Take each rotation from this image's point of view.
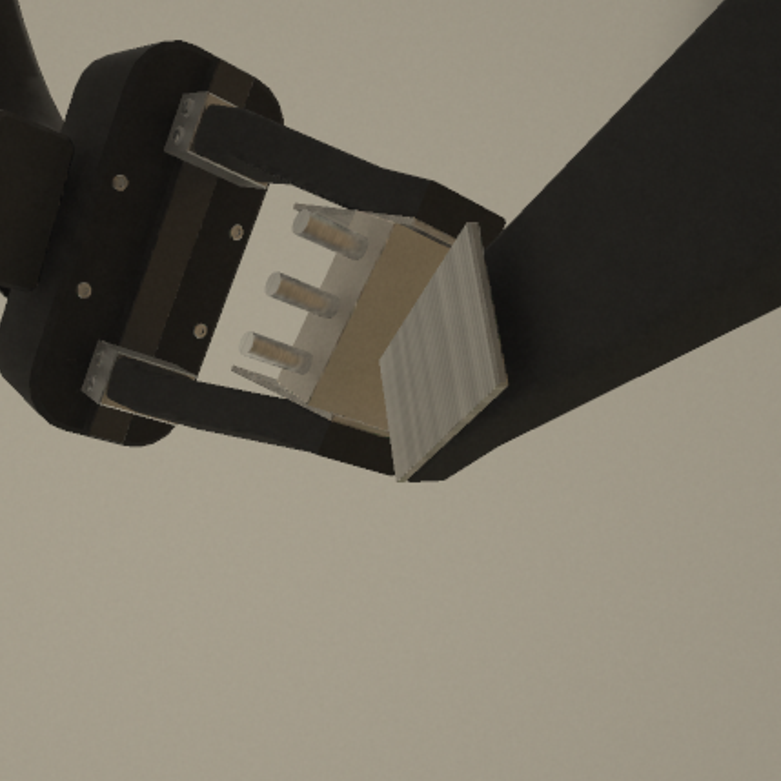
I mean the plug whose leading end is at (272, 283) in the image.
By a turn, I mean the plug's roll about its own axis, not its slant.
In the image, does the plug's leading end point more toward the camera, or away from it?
toward
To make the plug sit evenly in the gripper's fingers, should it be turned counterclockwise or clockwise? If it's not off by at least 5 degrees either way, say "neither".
counterclockwise
